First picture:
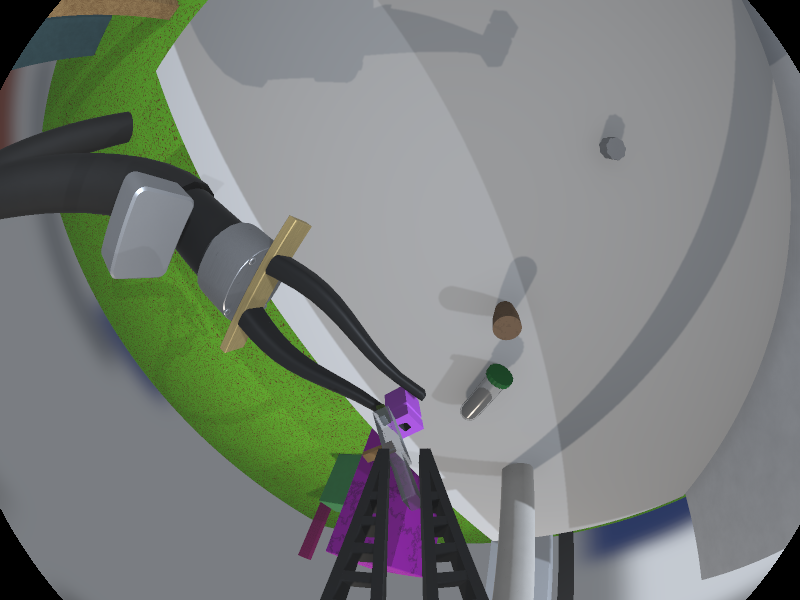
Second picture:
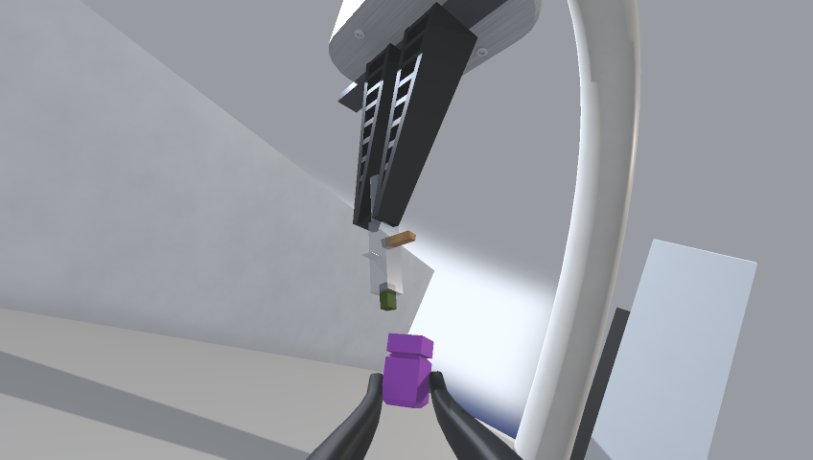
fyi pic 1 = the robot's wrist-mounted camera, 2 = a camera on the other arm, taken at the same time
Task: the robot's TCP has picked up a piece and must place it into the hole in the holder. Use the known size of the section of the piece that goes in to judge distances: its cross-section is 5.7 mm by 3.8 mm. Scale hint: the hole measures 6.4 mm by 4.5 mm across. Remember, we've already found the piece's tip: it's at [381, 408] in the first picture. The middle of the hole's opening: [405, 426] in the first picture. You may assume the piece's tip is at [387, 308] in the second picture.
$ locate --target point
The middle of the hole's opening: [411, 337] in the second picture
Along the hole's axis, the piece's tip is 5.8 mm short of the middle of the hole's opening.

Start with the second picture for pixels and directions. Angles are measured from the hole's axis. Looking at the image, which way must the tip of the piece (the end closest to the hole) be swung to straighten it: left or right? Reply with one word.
left
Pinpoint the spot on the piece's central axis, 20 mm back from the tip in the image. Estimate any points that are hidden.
[385, 253]
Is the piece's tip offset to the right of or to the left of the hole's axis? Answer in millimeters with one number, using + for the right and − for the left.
-10
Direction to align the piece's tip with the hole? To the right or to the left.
right
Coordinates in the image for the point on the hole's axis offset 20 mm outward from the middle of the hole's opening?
[417, 285]
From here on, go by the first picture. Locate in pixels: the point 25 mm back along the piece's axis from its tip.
[394, 448]
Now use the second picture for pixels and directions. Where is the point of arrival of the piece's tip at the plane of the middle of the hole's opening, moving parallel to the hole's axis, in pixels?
[385, 326]
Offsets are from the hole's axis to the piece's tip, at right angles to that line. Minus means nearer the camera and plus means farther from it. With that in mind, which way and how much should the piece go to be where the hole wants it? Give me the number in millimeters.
+20 mm
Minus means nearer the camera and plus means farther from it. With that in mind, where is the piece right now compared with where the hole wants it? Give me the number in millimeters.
-20 mm
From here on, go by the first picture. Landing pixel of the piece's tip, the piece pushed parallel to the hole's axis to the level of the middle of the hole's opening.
[381, 399]
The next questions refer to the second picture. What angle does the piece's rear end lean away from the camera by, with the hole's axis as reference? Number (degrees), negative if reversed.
5
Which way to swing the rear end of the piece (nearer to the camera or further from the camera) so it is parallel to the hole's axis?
nearer
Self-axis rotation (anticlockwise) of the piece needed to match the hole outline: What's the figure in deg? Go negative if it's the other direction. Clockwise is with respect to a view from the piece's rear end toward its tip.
14
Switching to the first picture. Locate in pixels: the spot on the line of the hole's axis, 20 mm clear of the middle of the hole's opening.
[409, 458]
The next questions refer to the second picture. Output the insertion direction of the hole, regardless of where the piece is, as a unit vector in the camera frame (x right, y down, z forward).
[-0.12, 0.92, -0.36]
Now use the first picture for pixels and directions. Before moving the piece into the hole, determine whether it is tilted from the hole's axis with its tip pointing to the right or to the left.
left
